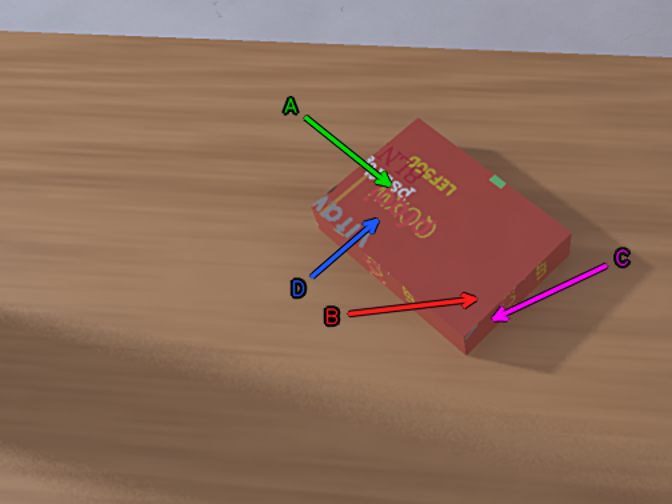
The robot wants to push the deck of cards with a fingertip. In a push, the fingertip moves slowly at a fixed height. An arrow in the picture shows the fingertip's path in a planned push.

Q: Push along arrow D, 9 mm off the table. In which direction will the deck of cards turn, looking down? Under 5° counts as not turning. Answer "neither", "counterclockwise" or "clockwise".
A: clockwise
